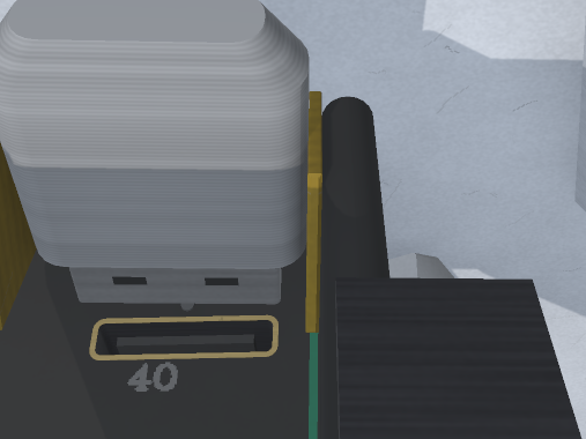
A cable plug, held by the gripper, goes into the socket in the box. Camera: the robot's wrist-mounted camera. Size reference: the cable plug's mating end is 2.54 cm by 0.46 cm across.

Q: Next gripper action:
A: Tilt the cable plug's back end 3° left, pivoting on its leading end. Shift the cable plug 1.4 mm left and 5.9 mm farther from the camera. Then slide it straight in.
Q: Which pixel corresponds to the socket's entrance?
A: (184, 337)
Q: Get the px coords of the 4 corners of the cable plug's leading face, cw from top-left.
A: (83, 272), (281, 274), (280, 305), (78, 303)
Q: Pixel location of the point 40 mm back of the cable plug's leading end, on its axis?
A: (146, 72)
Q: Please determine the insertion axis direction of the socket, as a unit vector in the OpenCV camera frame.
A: [0.02, 0.65, 0.76]
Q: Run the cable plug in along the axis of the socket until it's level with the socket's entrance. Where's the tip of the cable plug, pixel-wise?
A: (203, 368)
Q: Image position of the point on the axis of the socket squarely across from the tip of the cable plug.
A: (160, 255)
